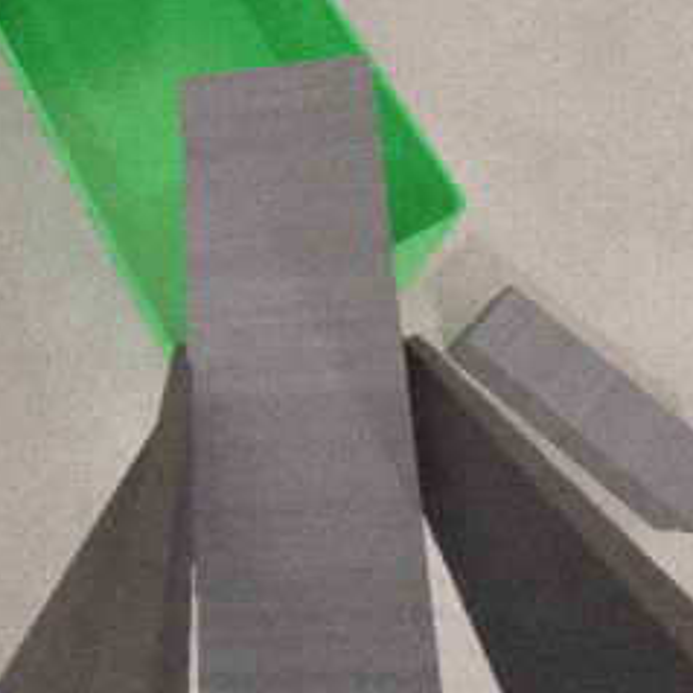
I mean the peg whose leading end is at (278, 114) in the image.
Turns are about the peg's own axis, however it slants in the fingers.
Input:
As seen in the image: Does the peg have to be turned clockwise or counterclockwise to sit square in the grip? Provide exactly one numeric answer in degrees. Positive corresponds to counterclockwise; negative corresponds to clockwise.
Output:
-7

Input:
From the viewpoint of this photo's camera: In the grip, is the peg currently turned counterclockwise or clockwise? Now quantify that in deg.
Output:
7° counterclockwise

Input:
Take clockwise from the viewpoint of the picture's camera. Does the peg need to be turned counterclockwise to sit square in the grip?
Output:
No
